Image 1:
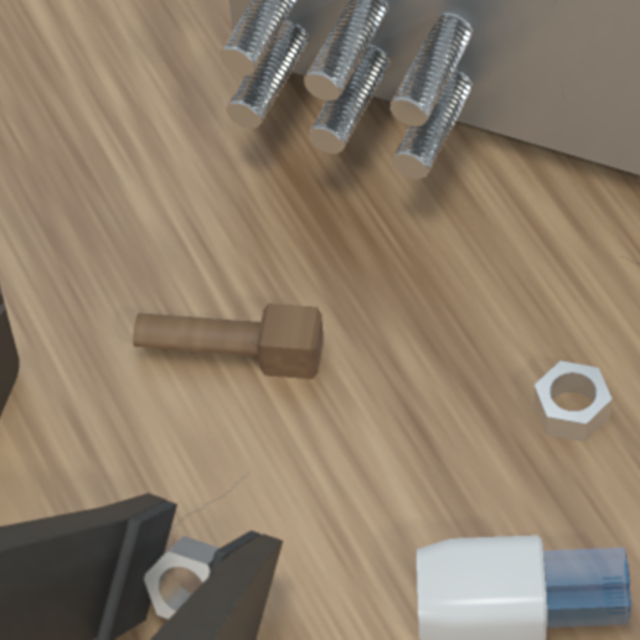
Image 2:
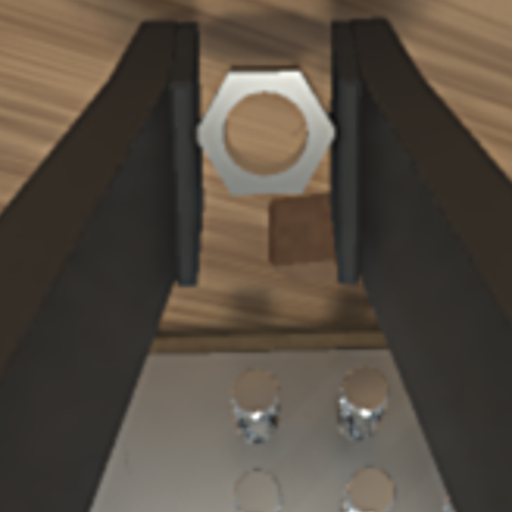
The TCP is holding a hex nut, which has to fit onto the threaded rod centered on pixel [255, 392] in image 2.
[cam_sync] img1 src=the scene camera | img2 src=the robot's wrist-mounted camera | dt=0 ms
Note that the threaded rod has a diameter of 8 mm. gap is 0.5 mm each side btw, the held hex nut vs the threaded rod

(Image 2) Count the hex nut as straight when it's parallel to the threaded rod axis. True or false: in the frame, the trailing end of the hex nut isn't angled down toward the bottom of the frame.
False
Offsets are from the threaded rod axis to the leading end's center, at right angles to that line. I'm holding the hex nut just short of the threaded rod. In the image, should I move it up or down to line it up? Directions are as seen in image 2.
down
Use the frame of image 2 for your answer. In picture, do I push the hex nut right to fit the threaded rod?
No
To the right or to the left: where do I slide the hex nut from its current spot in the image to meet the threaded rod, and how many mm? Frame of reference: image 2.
To the left, 2.2 mm
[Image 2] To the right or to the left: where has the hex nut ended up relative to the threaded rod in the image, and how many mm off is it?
To the right, 2.2 mm
